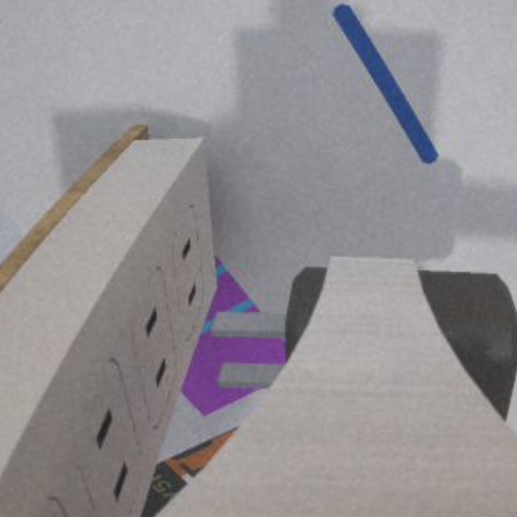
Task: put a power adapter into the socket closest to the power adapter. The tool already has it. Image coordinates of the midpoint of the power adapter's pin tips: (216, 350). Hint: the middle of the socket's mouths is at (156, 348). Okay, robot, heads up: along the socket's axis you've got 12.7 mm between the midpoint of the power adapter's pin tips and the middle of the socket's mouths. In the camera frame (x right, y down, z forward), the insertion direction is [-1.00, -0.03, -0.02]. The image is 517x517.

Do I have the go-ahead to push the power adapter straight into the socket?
Yes. It's lined up and straight, so push it straight in.
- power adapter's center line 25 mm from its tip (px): (339, 353)
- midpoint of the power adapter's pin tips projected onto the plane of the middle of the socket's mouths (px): (156, 348)
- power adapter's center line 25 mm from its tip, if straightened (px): (339, 353)
